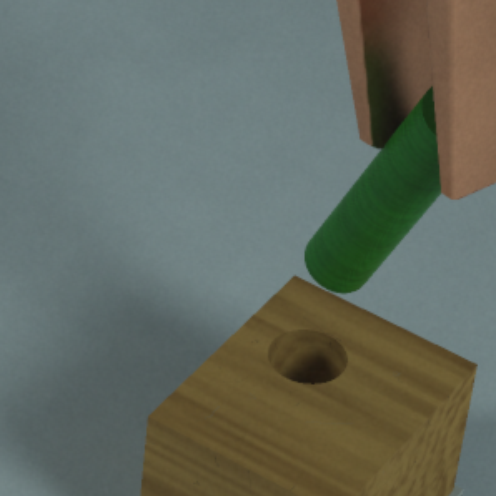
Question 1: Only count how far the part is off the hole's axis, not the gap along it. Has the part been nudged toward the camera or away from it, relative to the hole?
Away from it
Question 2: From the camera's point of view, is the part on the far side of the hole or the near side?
The far side
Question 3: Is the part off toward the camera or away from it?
away
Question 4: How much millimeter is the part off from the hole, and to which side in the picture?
3 mm to the right
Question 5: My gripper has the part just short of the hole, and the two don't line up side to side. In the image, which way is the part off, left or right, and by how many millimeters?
Right, 3 mm
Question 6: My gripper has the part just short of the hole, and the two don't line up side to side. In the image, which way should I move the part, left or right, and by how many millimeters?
Left, 3 mm
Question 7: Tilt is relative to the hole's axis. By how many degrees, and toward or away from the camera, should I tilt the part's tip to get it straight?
19 degrees, toward the camera.
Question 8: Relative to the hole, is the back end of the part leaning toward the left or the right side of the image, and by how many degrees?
Toward the right side, 17 degrees
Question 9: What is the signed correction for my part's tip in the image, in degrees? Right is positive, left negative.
17°
